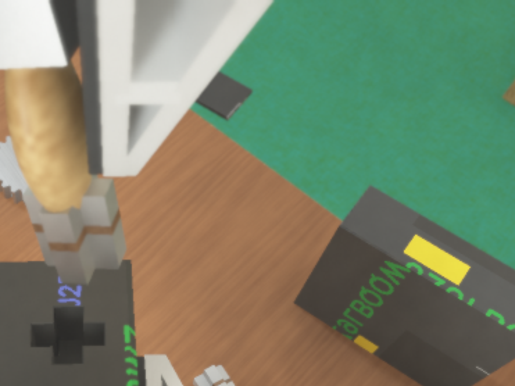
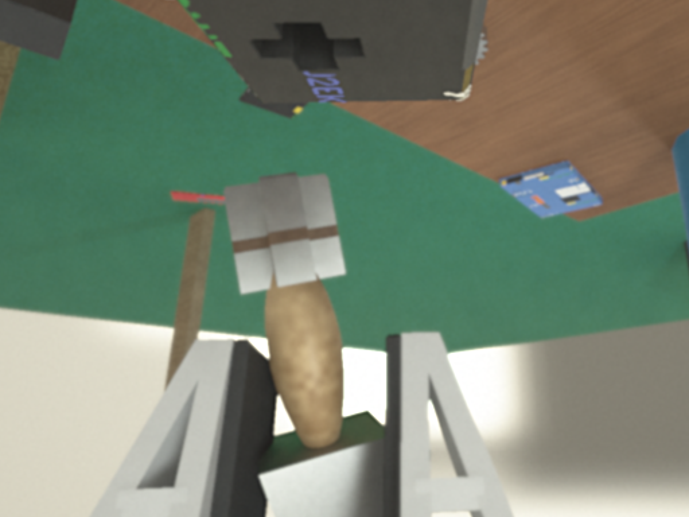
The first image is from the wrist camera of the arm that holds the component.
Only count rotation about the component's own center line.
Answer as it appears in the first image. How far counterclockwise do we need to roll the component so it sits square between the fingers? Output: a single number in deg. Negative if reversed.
17
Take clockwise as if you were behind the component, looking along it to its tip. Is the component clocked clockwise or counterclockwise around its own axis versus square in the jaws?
clockwise
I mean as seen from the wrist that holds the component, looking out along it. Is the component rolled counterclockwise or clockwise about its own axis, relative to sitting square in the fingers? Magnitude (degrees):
clockwise, 17°
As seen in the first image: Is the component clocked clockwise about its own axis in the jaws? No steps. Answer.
yes
